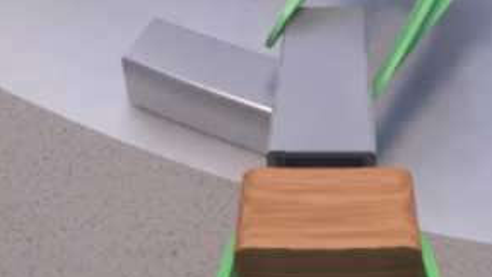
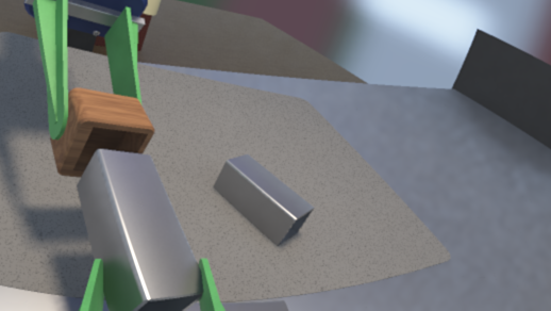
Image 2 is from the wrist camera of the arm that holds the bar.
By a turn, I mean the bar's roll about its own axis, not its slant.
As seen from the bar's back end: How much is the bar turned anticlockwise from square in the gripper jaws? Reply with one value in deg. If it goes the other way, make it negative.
-28
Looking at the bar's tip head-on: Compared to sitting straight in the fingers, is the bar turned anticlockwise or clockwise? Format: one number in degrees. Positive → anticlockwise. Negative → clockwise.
28
